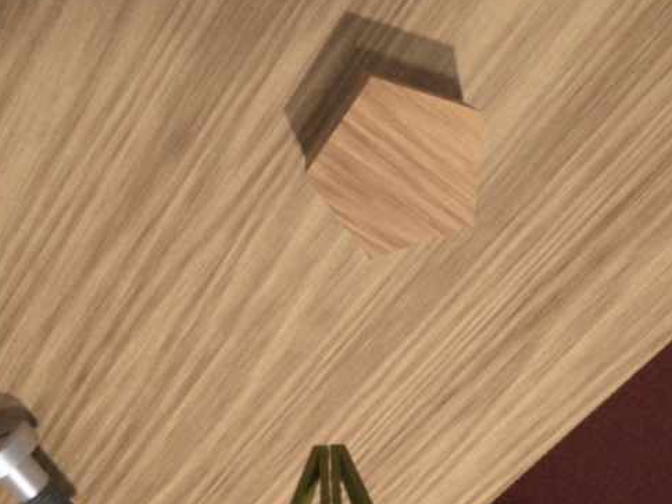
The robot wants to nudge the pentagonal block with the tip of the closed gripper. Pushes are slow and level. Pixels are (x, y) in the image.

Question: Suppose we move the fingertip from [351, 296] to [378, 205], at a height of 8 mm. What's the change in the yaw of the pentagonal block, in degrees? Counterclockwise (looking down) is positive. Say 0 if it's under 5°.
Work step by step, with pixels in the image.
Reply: In the image, it goes mostly up.
The center of mass is at [395, 163]. Projected to the push's height, it's at [392, 159].
The push's line passes through the center of mass.
Pushing up, through the center of mass, slides it with almost no turn.
Answer: 0
